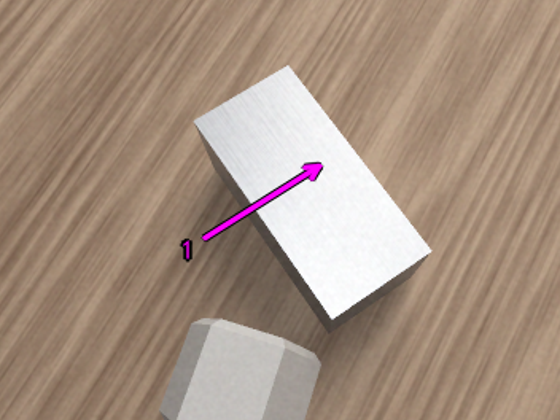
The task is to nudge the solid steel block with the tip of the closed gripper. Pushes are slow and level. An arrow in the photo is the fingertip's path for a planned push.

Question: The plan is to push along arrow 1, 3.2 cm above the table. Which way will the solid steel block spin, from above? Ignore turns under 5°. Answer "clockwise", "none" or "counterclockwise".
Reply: clockwise
